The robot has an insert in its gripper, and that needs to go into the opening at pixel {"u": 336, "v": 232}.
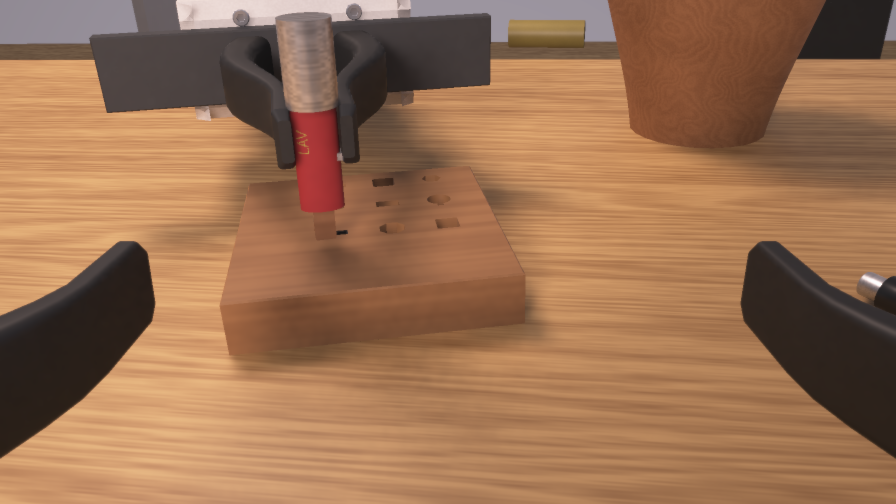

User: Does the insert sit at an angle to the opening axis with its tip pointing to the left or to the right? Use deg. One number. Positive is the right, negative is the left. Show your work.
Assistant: Tip at (326, 238)
50 mm back along its center line: (304, 30)
If it were straight, that would be at (301, 29)
The difference has a component of 2.8 px to the right
At about 4.71 px/mm, that's 2.8 / 4.71 = 0.6 mm
Its top leans asin(0.6 / 50) = 1° that way, so its tip points to the left
=> -1
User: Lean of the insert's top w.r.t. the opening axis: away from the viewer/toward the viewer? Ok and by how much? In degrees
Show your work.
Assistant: If it were straight, the insert would be seen about 65° from end-on
It's seen about 64° from end-on
Its top leans 65 - 64 = 1° toward the viewer, so its tip points away from the viewer
=> Toward, 1°
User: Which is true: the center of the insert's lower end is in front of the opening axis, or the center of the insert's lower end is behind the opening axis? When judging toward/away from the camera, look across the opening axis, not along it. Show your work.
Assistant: Tip at (326, 238), opening at (336, 232)
Gap along the axis ≈ 2.1 mm
Pushed straight in, it lands at (327, 245)
Its miss has a component of 11.7 px toward the viewer
Scale that way ≈ 1.69 px/mm
Offset = 11.7 / 1.69 = 6.9 mm
=> In front
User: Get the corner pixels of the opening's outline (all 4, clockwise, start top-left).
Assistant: (325, 232), (346, 230), (346, 233), (325, 235)
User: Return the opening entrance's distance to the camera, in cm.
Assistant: 19.2 cm
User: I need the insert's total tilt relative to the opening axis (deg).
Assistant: 1°
